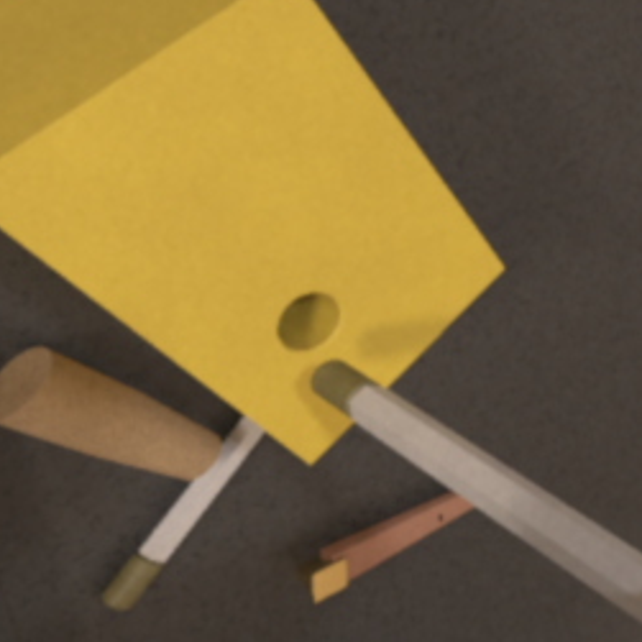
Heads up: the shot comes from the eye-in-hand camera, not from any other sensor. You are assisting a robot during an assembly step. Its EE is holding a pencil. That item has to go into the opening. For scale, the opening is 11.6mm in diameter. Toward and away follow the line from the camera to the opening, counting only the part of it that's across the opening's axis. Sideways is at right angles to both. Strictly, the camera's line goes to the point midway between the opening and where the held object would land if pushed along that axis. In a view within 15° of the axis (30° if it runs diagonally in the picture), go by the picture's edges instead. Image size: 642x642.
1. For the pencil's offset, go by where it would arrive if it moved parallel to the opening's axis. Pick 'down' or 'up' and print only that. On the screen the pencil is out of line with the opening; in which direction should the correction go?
up
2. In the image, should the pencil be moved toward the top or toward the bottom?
Top
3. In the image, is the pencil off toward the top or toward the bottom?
Bottom
